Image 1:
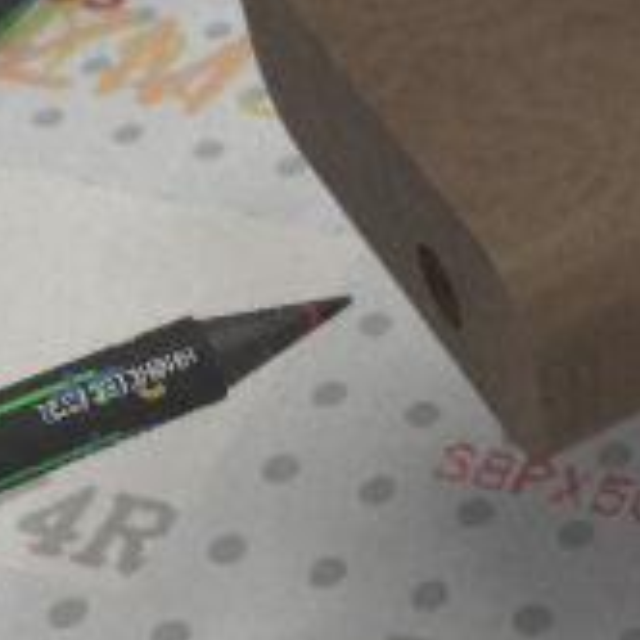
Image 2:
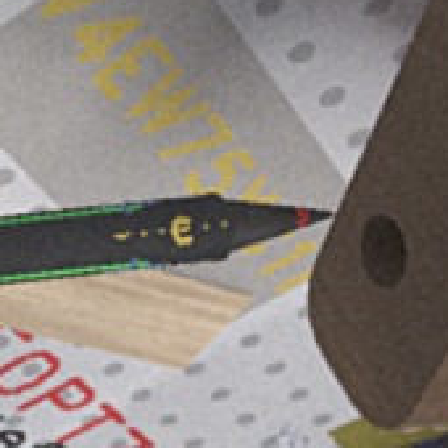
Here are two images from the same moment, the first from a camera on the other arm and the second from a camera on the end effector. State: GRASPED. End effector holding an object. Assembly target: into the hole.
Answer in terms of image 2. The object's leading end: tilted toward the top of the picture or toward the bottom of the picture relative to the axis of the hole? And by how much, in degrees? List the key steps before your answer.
Leading end at (331, 214)
30 mm back along its center line: (78, 242)
If it were straight, that would be at (75, 231)
The difference has a component of 10.3 px toward the bottom of the picture
At about 8.4 px/mm, that's 10.3 / 8.4 = 1.2 mm
Its back end leans asin(1.2 / 30) = 2° that way, so its leading end points toward the top of the picture
Answer: Up, 2 degrees
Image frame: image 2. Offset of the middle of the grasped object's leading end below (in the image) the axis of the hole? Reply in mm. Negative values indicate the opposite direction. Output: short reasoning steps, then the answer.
Leading end at (331, 214), hole at (382, 251)
Gap along the axis ≈ 6.7 mm
Pushed straight in, it lands at (389, 210)
Its miss has a component of 40.6 px toward the top of the picture
Scale that way ≈ 8.41 px/mm
Offset = 40.6 / 8.41 = 4.8 mm
Answer: -4.8
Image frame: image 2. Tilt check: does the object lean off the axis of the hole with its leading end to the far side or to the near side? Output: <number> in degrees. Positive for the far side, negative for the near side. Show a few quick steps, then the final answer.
If it were straight, the object would be seen about 61° from end-on
It's seen about 60° from end-on
Its back end leans 61 - 60 = 1° to the near side, so its leading end points to the far side
Answer: +1
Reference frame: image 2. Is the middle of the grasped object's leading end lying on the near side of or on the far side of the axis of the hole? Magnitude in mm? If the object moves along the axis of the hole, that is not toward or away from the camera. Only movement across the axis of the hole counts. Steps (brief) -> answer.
Image 2: leading end at (331, 214), hole at (382, 251)
Image 1: leading end at (351, 299), hole at (439, 286)
Let g be the gap along the axis, d the offset away from image 2's camera, and s the offset downward in image 2
s ≈ -4.8 mm
In image 2 it looks 4.7 mm out along the axis: 0.86 g + 0.51 d + 0.01 s = 4.7
In image 1 it looks -2.1 mm across the axis (down is positive): 1.0 d + 0.01 s = -2.1
Solving: g = 6.7 mm, d = -2.1 mm
Answer: Near side, 2.1 mm
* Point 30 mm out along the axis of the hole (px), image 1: (112, 426)
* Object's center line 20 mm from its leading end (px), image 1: (135, 386)
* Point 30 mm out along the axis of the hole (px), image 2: (129, 268)
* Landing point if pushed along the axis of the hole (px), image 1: (419, 270)
